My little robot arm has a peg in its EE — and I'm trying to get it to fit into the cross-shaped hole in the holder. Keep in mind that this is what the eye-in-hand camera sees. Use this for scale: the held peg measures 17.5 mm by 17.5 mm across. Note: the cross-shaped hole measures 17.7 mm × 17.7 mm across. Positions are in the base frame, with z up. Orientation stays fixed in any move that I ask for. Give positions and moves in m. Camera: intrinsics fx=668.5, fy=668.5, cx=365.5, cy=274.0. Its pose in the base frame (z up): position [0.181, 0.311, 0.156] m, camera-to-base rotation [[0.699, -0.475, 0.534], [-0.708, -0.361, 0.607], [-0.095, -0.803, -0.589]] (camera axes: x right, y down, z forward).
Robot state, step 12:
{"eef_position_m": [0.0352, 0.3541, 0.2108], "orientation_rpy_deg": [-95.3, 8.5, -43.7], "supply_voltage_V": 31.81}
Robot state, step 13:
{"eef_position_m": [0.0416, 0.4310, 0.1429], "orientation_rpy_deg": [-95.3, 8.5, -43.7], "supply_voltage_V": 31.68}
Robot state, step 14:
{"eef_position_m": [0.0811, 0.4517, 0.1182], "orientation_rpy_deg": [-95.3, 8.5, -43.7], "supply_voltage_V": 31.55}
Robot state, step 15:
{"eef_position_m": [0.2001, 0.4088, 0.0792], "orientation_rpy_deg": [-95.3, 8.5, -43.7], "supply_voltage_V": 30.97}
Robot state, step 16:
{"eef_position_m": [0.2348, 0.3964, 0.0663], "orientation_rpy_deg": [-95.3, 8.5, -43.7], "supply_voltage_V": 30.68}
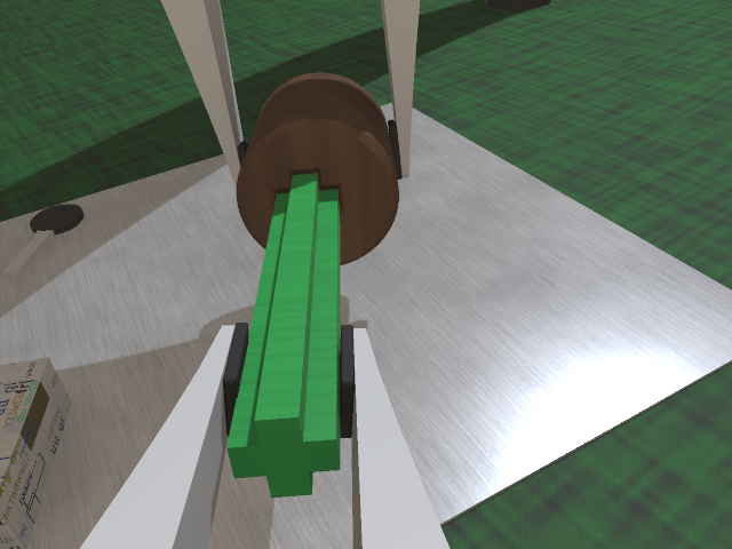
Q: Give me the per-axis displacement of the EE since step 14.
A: [0.1537, -0.0553, -0.0519]
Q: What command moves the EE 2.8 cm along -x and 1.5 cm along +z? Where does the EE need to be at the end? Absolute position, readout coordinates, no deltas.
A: [0.2068, 0.3964, 0.0813]
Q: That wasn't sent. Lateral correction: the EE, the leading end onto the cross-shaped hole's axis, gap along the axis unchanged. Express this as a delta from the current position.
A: [0.0000, 0.0000, 0.0001]
